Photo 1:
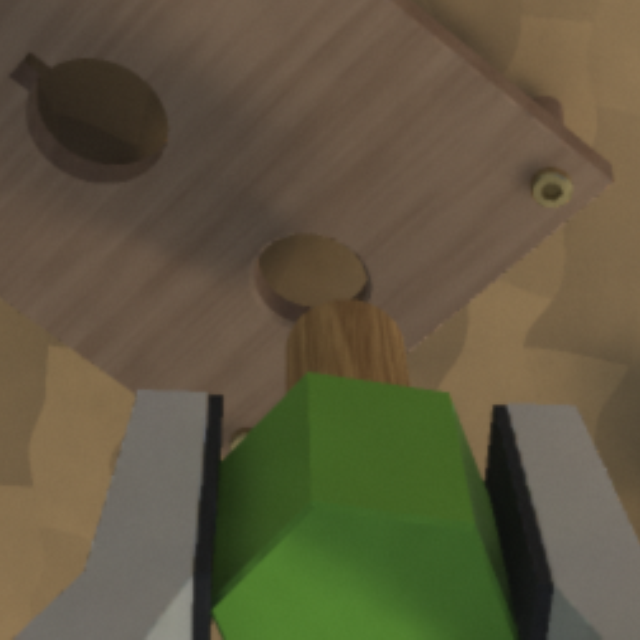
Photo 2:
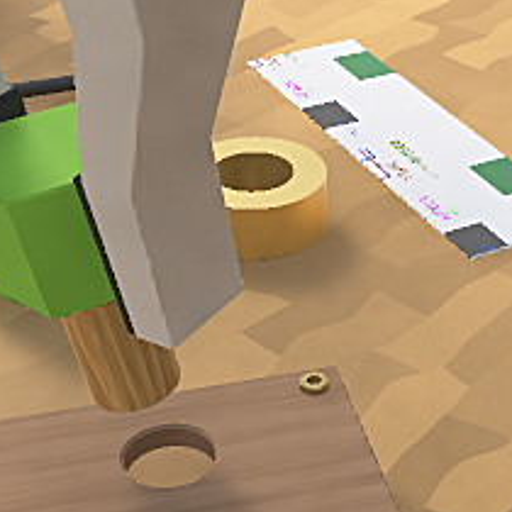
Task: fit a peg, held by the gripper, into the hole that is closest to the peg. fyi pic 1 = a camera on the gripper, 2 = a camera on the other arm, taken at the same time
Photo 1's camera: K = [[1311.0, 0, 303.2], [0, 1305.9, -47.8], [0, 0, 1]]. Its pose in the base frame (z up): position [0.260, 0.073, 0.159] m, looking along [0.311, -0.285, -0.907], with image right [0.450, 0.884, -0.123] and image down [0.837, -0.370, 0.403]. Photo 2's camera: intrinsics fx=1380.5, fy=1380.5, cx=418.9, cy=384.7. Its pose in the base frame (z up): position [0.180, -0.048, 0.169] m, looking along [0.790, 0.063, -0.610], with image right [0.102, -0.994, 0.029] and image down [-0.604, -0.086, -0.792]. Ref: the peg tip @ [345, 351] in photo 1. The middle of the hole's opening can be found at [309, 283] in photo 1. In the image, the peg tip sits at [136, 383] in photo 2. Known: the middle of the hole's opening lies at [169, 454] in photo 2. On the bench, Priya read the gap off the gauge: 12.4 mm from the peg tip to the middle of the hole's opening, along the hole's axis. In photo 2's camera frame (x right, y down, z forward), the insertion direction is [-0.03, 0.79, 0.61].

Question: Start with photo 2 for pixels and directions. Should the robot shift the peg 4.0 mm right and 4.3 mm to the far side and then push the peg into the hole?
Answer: No. That move goes the wrong way. Tilt the peg's rear end 10.6 deg right, pivoting on its leading end. Move the peg 4.0 mm right and 4.3 mm to the near side. Then slide it straight in.
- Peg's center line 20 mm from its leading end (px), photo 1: [353, 457]
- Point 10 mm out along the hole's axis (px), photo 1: [300, 333]
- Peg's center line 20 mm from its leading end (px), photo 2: [100, 284]
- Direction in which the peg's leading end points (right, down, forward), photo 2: [0.15, 0.76, 0.63]
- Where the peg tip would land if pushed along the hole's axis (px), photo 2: [143, 441]
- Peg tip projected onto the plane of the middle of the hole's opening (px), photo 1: [353, 288]
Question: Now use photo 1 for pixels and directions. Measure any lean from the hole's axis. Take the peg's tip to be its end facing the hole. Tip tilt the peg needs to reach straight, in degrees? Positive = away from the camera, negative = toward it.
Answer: -8.1°
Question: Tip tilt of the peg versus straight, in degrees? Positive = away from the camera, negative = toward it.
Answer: +8.1°
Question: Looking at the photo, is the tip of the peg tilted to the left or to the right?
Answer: To the left.
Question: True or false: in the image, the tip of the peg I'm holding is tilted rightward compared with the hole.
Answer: False
